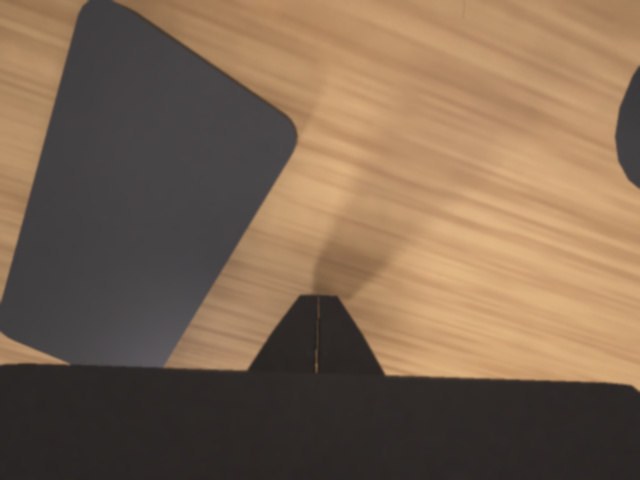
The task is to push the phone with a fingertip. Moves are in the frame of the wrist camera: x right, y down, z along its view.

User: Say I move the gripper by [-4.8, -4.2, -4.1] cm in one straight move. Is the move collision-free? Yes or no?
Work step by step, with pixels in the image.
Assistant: Path of the gripper's tip: [318, 308] to [149, 191]
Height above the table: 0.4 cm to 2.4 cm
Nothing is in the way.
Answer: Yes

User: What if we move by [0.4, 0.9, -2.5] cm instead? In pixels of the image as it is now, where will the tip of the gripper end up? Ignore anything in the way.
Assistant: [330, 349]
